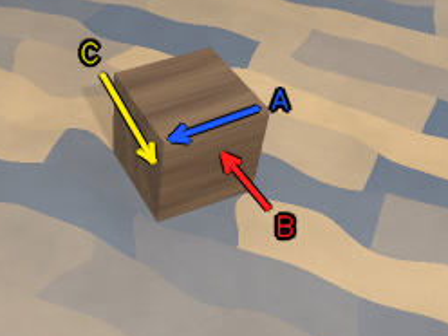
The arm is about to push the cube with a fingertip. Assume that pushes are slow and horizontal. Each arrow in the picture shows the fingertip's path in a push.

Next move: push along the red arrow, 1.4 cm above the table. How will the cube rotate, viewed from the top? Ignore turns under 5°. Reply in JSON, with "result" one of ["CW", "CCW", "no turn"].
{"result": "CCW"}
